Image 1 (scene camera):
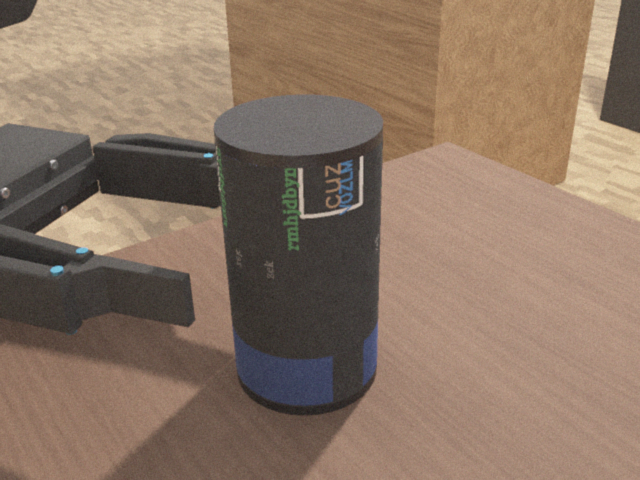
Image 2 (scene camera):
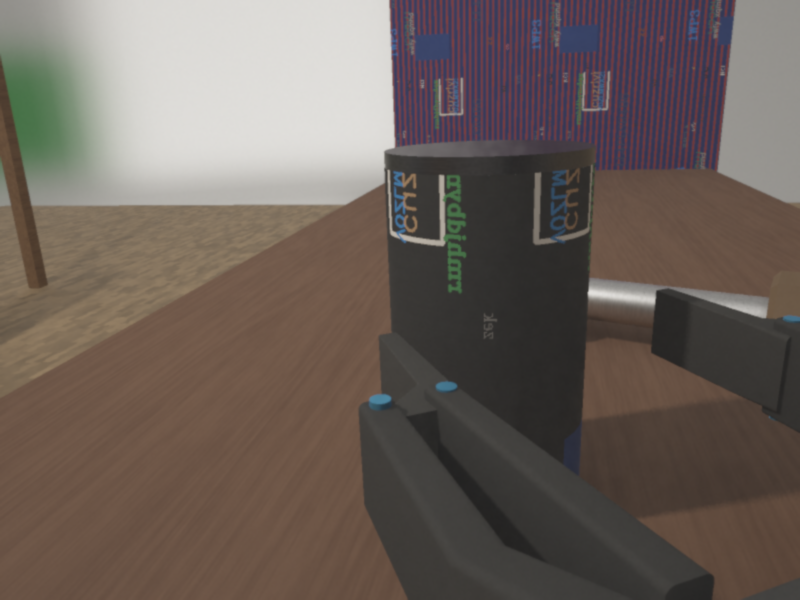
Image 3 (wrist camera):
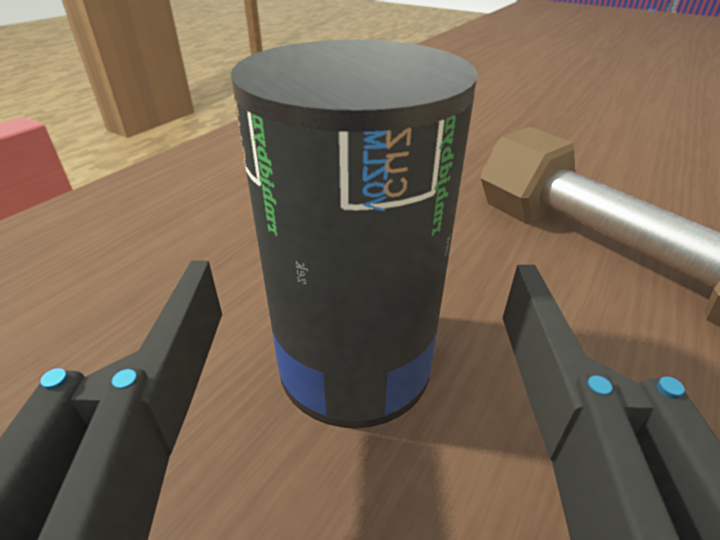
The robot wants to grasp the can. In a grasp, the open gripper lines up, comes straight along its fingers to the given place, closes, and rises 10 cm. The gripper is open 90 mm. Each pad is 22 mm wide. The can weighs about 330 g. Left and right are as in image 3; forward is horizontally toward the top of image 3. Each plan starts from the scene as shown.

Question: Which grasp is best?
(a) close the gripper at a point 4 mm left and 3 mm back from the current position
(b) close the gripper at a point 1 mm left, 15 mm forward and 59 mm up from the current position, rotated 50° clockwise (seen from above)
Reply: (b)

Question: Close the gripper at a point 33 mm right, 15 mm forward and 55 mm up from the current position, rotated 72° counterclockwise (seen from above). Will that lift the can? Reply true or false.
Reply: false

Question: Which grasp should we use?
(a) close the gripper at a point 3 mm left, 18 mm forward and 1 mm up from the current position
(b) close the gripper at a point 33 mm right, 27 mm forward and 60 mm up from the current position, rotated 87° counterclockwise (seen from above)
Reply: (a)

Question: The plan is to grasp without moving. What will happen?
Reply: It slips out as the fingers close.

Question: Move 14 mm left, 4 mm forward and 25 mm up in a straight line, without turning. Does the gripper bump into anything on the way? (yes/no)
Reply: no

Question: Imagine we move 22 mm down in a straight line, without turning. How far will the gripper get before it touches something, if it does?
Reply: All the way

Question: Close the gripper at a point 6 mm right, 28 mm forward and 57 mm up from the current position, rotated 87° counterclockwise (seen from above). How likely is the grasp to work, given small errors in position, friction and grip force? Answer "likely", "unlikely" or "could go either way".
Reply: likely

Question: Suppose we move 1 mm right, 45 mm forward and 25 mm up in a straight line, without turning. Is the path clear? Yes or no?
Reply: Yes
